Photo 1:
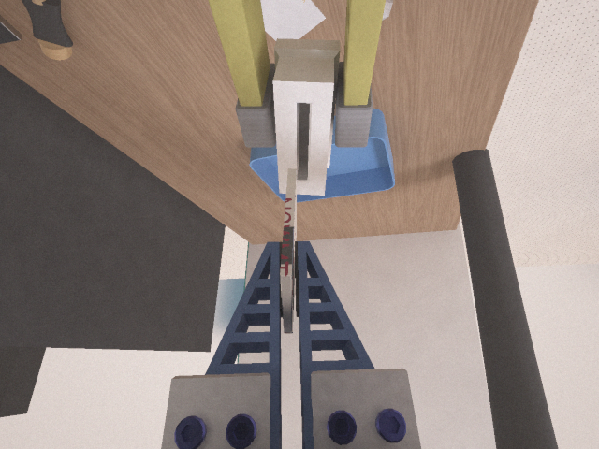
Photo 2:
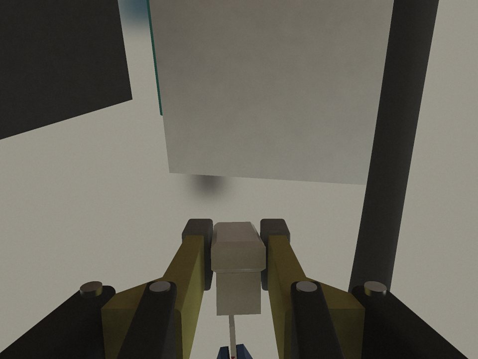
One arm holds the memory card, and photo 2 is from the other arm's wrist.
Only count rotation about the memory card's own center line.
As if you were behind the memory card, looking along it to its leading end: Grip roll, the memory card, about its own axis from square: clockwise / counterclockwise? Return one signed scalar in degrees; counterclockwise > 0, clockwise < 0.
0
